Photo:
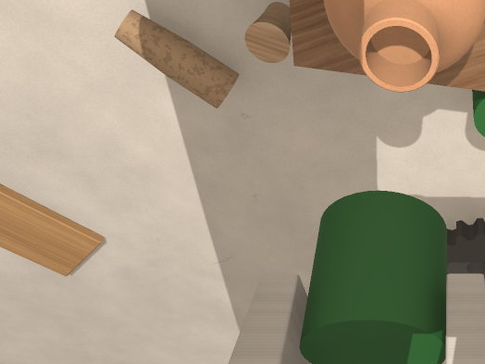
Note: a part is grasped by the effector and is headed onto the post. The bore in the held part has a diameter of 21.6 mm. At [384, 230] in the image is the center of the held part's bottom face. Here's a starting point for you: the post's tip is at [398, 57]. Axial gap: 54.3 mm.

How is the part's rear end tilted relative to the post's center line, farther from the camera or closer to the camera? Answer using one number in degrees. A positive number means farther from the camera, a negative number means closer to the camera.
7

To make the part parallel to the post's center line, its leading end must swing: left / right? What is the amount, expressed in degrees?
Right, 1°

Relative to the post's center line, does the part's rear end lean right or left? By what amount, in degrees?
Right, 1°

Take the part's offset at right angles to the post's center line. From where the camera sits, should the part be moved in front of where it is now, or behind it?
in front

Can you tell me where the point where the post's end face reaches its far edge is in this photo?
[395, 91]

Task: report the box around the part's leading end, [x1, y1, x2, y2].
[320, 189, 446, 264]

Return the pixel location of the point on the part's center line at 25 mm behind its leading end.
[374, 350]

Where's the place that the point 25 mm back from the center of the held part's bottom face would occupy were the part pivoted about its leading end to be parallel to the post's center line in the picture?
[371, 341]

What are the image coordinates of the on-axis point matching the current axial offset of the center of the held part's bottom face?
[380, 206]

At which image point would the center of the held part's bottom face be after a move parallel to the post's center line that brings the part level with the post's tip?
[400, 80]
